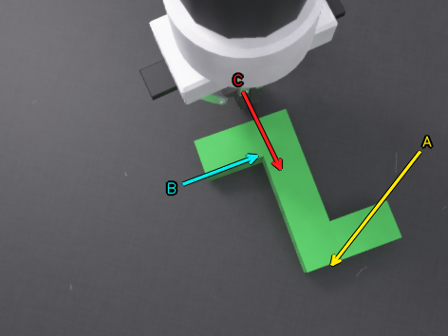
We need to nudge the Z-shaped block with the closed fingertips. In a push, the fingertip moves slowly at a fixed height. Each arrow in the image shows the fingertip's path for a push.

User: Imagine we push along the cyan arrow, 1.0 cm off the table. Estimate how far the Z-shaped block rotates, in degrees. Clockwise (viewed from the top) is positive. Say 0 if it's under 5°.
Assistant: 22
